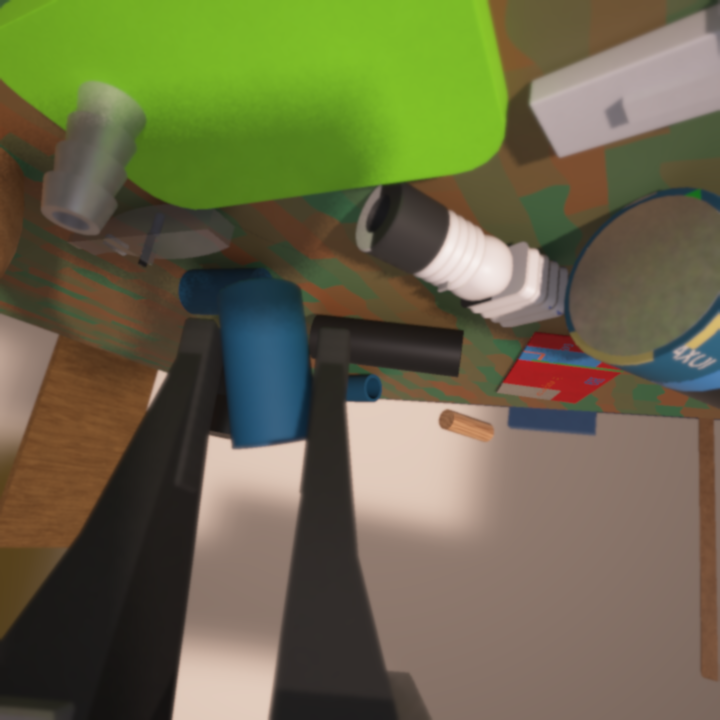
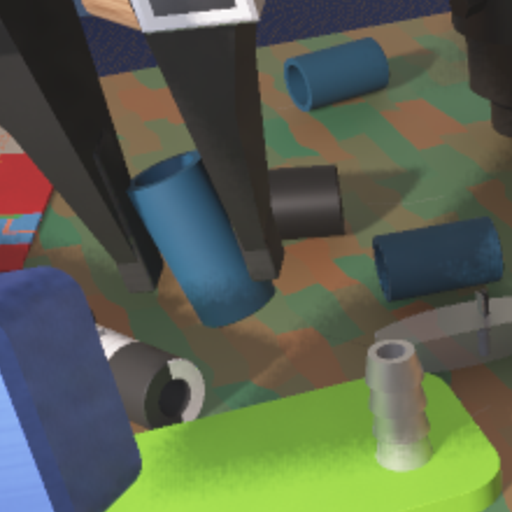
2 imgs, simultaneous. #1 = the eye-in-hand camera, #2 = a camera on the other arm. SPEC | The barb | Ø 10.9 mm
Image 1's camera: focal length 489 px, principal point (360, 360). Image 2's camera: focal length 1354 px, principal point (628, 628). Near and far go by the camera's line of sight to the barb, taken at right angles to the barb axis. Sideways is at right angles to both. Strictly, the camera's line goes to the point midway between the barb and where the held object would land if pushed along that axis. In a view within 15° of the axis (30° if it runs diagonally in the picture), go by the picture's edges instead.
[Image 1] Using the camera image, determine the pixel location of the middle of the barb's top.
(71, 221)

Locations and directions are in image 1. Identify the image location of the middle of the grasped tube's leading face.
(259, 293)

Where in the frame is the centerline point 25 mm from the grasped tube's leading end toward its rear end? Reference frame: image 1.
(275, 430)

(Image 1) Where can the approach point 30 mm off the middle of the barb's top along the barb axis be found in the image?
(4, 401)

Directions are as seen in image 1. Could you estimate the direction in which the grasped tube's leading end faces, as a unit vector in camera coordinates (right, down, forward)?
[-0.15, -0.97, 0.20]

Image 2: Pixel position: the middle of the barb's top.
(391, 351)

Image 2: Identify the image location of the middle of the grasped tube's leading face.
(239, 306)

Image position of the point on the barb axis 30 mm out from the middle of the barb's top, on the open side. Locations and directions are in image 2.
(370, 192)

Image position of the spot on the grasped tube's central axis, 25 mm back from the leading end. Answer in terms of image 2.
(169, 181)

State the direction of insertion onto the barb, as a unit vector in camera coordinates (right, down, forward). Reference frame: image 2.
[0.00, 0.74, 0.67]

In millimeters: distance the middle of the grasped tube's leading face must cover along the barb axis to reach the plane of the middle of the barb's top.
2.4 mm

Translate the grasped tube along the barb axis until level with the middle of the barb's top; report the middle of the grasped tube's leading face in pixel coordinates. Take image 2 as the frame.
(241, 318)

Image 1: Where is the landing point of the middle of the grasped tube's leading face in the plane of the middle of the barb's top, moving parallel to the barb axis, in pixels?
(262, 281)

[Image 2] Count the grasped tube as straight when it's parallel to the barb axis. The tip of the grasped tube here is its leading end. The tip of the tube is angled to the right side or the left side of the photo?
It is angled to the right side.

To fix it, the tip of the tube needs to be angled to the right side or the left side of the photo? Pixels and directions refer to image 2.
It needs to be angled to the left side.

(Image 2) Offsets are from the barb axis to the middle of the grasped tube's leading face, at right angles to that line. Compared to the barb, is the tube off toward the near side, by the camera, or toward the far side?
Toward the far side, 18.9 mm.

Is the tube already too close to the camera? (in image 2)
No

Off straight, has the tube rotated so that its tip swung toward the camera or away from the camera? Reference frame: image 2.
Toward the camera

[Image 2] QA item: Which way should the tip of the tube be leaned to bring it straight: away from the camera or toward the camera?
The tip should be leaned 8.1° away from the camera.

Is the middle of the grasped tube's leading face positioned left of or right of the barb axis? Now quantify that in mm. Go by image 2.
Left, 25.6 mm

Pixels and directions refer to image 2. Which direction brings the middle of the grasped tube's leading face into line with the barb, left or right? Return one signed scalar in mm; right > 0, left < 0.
+25.6
